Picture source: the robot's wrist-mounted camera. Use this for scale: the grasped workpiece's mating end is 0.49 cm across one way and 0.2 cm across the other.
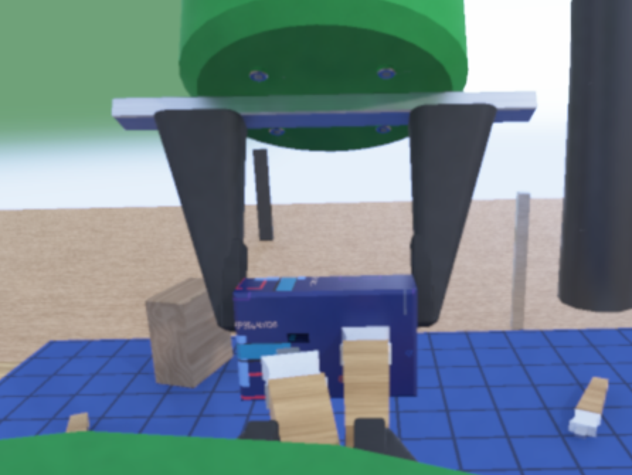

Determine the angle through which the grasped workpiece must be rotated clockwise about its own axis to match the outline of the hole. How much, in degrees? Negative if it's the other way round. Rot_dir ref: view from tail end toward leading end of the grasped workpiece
0
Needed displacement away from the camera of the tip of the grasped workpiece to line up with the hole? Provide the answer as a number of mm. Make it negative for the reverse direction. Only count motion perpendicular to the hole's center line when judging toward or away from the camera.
4
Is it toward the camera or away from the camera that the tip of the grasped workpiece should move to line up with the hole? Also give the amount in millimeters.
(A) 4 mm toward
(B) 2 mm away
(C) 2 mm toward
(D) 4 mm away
D
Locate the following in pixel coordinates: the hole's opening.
(298, 338)
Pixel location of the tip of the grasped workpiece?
(287, 351)
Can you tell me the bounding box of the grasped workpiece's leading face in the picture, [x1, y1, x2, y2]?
[277, 347, 297, 356]
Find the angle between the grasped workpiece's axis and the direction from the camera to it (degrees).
25°
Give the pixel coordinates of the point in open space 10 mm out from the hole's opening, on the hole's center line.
(293, 352)
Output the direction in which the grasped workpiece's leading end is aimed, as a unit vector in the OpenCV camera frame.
[-0.22, -0.29, 0.93]
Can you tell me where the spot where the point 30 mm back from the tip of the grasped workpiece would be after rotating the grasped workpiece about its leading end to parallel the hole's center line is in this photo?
(266, 415)
